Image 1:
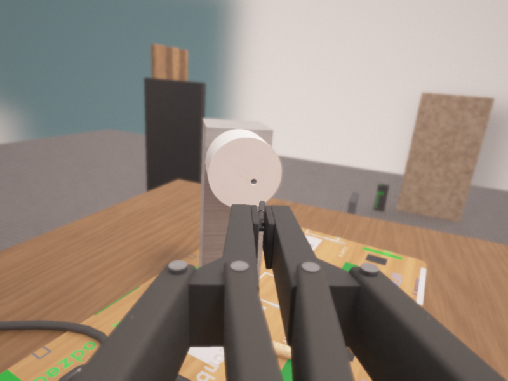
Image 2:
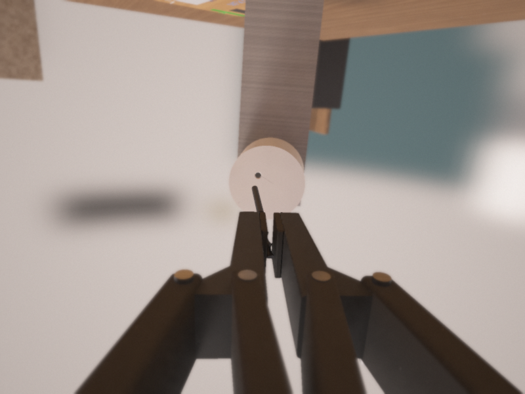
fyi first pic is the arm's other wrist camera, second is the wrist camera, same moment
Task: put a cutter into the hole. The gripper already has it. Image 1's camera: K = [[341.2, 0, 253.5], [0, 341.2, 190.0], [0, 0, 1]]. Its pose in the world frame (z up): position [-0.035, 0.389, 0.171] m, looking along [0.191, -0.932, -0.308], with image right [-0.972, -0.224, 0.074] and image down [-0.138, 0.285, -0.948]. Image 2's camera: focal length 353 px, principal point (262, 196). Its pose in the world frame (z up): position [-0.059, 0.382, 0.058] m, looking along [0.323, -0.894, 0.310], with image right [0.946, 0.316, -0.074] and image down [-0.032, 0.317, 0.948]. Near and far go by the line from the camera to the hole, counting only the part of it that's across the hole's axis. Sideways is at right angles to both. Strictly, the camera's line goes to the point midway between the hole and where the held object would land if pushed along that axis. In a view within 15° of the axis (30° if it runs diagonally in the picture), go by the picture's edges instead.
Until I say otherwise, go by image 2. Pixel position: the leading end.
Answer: (254, 188)

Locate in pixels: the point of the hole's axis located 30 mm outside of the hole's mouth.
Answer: (252, 189)

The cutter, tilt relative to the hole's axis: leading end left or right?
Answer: left

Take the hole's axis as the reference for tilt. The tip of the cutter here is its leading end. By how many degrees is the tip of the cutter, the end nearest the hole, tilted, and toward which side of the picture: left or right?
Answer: 15° to the left

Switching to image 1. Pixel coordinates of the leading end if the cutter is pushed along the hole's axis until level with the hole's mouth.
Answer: (251, 184)

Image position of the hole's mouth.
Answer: (253, 181)

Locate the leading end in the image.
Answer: (262, 203)

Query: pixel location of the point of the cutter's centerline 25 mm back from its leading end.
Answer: (261, 212)

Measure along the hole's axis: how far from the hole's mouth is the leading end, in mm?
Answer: 33 mm

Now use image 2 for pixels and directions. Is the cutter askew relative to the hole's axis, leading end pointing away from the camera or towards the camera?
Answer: towards

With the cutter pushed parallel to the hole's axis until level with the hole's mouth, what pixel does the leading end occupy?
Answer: (260, 172)

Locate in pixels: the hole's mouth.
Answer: (258, 175)

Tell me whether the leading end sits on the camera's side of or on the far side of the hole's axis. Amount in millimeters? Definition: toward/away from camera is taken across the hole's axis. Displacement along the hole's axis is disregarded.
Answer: 2 mm to the camera's side

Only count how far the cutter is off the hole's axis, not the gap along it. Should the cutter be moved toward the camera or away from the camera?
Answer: away from the camera

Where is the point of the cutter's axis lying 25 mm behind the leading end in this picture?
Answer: (260, 213)

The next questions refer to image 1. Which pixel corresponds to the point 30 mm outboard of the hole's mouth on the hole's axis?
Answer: (264, 198)
